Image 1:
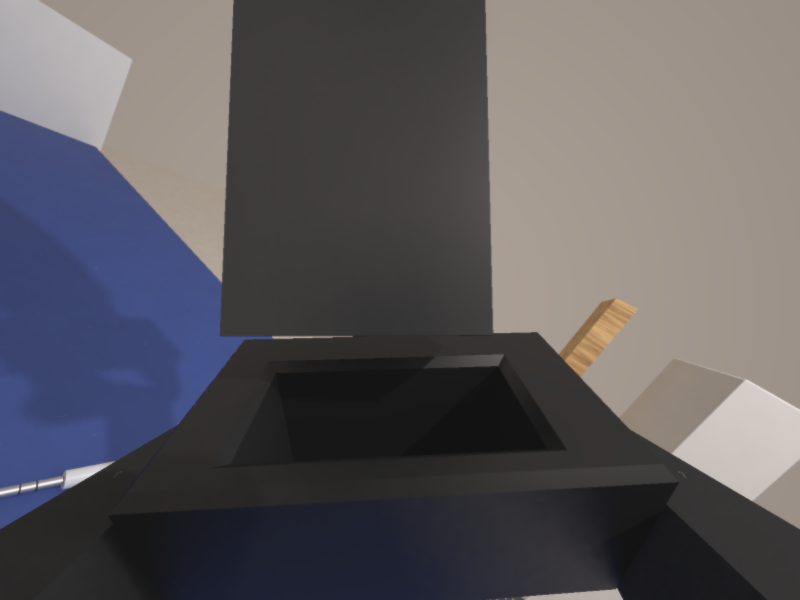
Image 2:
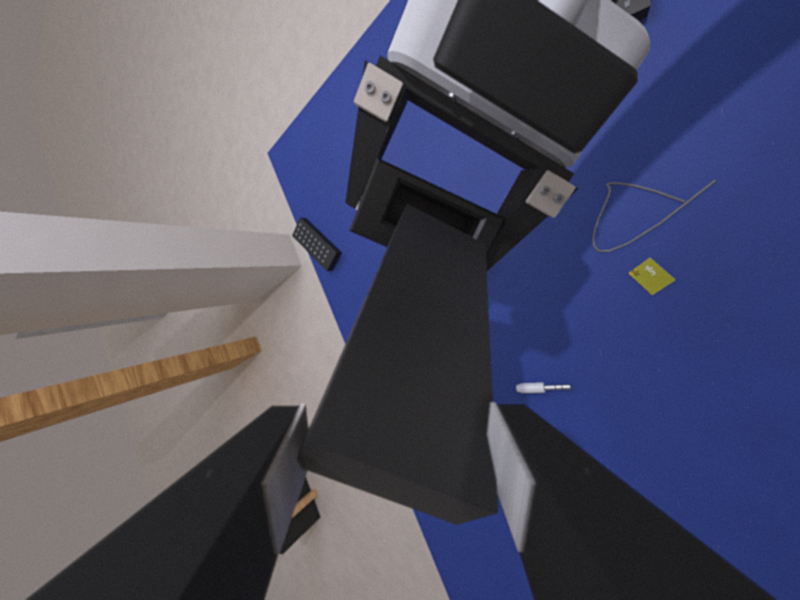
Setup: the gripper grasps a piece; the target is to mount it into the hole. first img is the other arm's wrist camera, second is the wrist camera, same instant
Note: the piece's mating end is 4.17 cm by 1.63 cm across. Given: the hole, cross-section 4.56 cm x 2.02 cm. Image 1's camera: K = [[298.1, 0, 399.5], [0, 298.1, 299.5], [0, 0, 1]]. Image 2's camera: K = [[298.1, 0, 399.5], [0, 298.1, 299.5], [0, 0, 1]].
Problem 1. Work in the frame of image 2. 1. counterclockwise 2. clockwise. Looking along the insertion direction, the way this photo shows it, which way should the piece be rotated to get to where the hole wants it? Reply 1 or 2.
1
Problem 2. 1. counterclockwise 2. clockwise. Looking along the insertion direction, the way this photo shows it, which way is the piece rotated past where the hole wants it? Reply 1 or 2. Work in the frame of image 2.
2
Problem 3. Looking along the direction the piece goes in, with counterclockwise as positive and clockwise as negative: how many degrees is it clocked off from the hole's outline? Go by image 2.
-2.5°
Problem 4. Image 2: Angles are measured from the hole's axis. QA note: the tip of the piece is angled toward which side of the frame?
Right
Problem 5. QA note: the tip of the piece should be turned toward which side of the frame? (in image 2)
Left
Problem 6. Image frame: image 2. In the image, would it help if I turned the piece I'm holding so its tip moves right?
No
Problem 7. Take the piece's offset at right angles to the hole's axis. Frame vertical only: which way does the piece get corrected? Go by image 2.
Toward the top
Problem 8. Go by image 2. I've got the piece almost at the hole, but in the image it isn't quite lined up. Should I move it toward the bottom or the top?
top
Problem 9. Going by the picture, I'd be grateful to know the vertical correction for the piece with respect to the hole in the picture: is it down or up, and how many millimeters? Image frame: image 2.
Up, 8.1 mm
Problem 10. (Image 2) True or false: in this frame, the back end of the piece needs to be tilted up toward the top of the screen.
True
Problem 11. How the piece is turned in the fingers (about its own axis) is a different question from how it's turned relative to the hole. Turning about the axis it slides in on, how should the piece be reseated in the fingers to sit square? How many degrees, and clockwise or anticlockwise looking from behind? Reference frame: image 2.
23.7 degrees anticlockwise
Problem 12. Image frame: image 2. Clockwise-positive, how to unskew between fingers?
-23.7°
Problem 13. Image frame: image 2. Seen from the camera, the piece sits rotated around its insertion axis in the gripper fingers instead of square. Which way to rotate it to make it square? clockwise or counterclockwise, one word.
counterclockwise
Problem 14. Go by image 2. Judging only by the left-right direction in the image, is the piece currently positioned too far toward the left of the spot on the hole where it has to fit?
No
